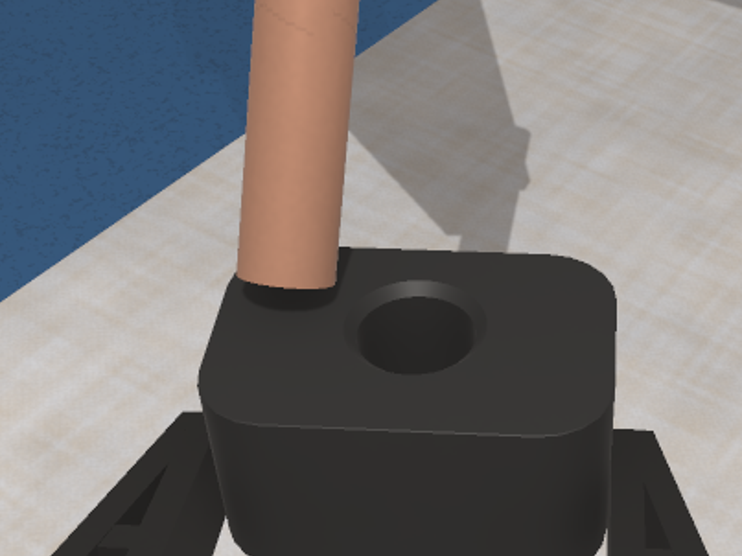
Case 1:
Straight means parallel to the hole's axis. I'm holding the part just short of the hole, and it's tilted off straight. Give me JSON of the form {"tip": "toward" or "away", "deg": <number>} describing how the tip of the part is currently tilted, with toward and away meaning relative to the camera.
{"tip": "toward", "deg": 28}
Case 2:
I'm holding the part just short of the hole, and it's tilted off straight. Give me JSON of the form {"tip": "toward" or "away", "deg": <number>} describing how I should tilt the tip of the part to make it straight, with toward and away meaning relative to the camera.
{"tip": "away", "deg": 28}
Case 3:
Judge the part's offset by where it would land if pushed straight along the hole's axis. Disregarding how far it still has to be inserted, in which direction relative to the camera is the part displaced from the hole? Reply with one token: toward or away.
away
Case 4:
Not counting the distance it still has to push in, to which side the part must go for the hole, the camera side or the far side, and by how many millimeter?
To the camera side, 5.5 mm.
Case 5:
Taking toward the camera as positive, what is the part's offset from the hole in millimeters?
-5.5 mm
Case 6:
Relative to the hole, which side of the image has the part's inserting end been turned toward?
Left
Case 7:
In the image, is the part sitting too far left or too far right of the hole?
Left
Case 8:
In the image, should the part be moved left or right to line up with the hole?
Right
